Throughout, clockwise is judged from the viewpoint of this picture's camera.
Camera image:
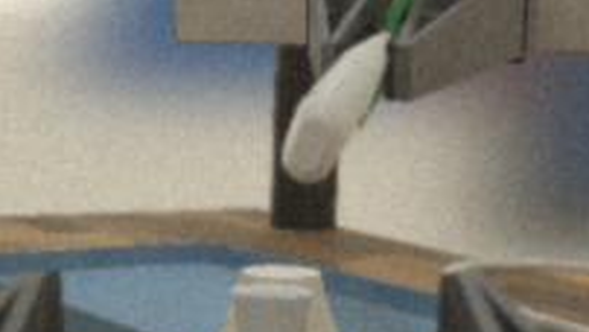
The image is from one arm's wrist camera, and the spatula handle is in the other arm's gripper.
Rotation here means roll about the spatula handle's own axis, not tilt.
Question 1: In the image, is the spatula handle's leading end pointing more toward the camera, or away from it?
Toward
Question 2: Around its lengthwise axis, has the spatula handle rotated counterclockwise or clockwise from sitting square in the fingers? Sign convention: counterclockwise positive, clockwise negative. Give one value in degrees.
-19
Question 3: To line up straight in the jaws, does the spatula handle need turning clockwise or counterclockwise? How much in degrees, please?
Counterclockwise, 19°
